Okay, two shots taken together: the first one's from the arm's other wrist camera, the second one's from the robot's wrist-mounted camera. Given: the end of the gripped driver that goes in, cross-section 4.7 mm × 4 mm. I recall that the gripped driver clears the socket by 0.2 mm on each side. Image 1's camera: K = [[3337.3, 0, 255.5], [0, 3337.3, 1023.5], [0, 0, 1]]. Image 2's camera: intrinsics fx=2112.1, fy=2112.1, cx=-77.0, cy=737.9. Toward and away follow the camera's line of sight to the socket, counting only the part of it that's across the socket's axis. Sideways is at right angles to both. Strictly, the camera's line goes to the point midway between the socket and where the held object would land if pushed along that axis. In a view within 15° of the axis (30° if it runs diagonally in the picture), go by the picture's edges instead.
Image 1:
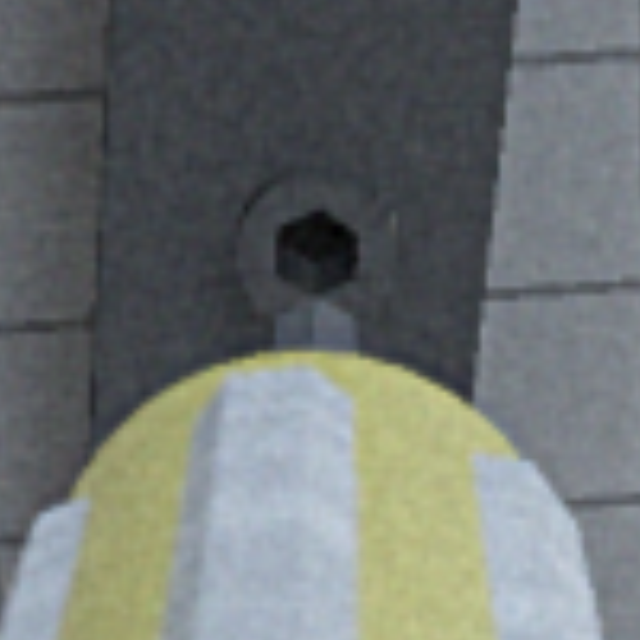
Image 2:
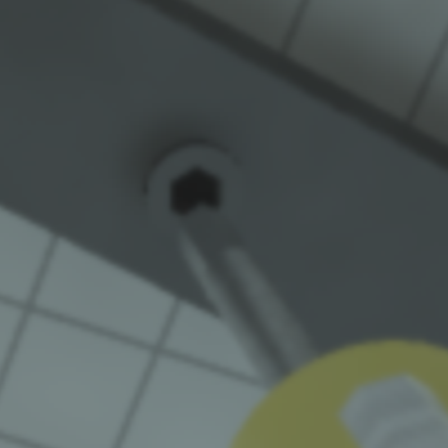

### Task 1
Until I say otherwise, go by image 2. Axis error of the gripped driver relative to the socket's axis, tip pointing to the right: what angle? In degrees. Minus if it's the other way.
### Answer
-6

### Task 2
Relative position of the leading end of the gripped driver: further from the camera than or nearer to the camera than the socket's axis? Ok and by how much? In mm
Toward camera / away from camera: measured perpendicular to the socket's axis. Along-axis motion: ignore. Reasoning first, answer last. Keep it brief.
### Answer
Image 2: tip at (201, 229), socket at (195, 194)
Image 1: tip at (314, 340), socket at (316, 254)
Let g be the gap along the axis, d the offset away from image 2's camera, and s the offset to the right in image 2
s ≈ -0.5 mm
In image 2 it looks 2.8 mm out along the axis: 0.32 g + 0.95 d = 2.8
In image 1 it looks 4.3 mm out along the axis: 0.35 g - 0.67 d - 0.65 s = 4.3
Solving: g = 10.3 mm, d = -0.5 mm
=> Nearer, 0.5 mm

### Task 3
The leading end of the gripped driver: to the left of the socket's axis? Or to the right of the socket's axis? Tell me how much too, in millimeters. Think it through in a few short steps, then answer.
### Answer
Tip at (201, 229), socket at (195, 194)
Gap along the axis ≈ 10.4 mm
Pushed straight in, it lands at (188, 191)
Its miss has a component of 5.9 px to the left
Scale that way ≈ 11.59 px/mm
Offset = 5.9 / 11.59 = 0.5 mm
=> Left, 0.5 mm

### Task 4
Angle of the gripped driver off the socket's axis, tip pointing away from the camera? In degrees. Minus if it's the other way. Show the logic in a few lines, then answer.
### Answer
Tip at (201, 229)
30 mm back along its center line: (302, 384)
If it were straight, that would be at (247, 365)
The difference has a component of 39.1 px further from the camera
At about 12.73 px/mm, that's 39.1 / 12.73 = 3.1 mm
Its back end leans asin(3.1 / 30) = 6° that way, so its tip points nearer to the camera
=> -6

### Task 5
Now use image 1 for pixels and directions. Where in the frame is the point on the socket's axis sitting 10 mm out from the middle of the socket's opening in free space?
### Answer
(315, 323)

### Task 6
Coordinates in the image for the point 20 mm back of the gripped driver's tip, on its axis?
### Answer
(311, 442)

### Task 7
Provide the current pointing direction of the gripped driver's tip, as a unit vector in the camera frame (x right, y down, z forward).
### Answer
[0.02, -0.42, 0.91]

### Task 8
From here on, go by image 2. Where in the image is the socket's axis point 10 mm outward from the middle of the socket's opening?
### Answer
(208, 231)

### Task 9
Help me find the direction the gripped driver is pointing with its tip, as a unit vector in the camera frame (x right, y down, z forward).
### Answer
[-0.14, -0.57, 0.81]

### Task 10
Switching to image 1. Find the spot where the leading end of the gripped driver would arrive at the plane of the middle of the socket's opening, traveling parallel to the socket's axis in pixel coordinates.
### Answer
(315, 267)
